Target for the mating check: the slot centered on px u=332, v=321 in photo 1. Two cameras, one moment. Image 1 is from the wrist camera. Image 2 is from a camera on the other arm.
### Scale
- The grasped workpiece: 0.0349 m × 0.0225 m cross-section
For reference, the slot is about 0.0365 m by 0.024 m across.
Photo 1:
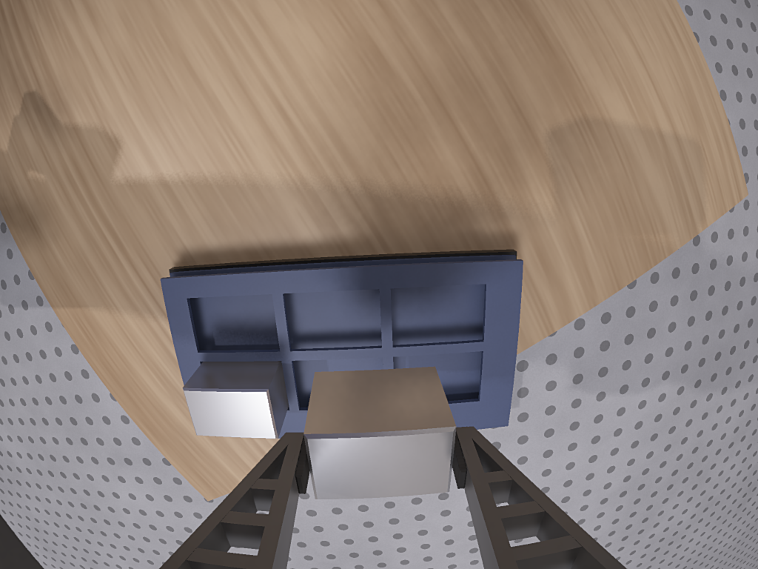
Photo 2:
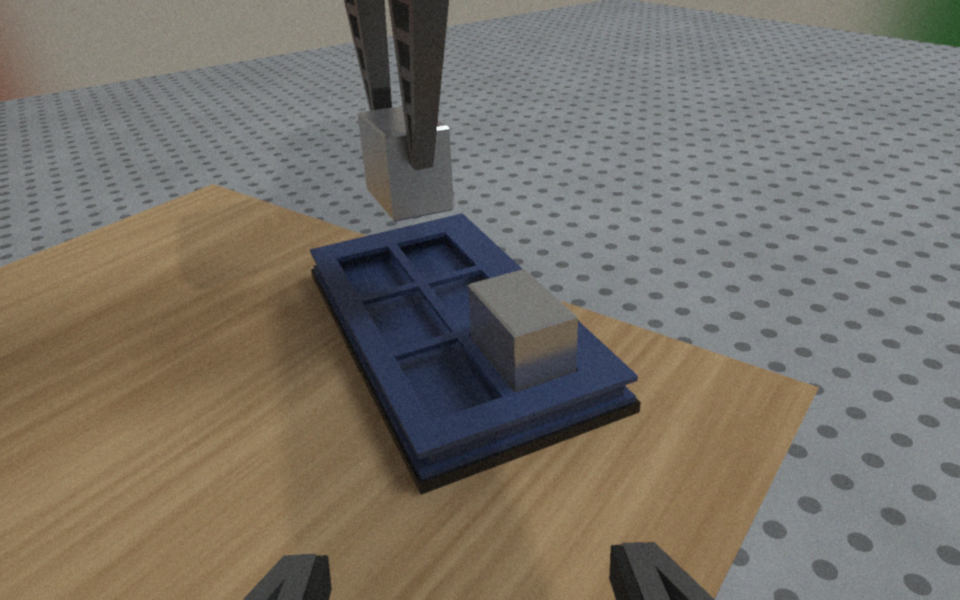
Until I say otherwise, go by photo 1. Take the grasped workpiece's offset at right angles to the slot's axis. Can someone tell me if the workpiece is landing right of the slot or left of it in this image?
It's landing right of it.

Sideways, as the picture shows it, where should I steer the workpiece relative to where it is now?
Further left

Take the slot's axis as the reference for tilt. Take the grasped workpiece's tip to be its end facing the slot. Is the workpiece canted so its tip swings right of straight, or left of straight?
Left

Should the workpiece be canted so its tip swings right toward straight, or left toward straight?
Right

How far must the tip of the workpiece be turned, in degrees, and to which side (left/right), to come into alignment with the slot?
2 degrees, right

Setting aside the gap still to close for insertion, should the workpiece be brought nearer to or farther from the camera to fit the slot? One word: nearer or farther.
nearer

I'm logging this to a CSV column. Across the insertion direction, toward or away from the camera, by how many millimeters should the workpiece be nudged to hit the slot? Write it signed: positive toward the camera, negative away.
8.5

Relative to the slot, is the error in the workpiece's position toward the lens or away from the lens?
Away from the lens
